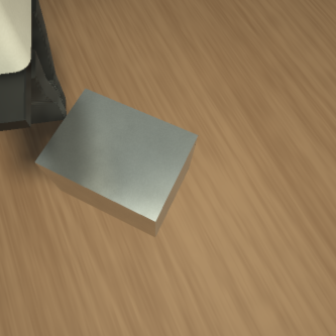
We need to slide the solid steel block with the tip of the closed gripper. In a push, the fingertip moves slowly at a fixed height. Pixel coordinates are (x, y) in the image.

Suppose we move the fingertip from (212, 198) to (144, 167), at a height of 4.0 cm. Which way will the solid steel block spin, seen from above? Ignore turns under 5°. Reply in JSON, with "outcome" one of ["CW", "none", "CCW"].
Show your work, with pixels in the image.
In the image, it goes mostly left.
The center of mass is at (121, 165). Projected to the push's height, it's at (119, 156).
The push's line passes through the center of mass.
Pushing left, through the center of mass, slides it with almost no turn.
Answer: {"outcome": "none"}
